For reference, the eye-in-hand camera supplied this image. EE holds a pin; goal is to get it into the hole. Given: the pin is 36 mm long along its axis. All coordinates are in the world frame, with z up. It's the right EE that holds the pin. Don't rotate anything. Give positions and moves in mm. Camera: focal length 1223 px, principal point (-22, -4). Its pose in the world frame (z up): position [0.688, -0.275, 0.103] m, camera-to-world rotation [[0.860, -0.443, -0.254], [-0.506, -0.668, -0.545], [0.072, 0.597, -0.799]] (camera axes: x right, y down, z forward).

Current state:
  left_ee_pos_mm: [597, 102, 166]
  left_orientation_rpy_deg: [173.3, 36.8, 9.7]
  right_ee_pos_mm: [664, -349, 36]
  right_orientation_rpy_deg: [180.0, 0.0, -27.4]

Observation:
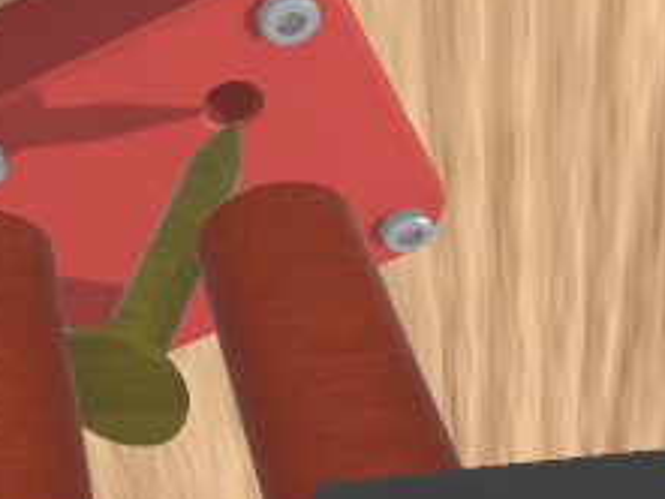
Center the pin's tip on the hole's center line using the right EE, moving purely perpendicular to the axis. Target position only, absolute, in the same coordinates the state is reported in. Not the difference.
[664, -349, 36]
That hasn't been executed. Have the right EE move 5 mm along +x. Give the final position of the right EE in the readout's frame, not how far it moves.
[669, -349, 36]
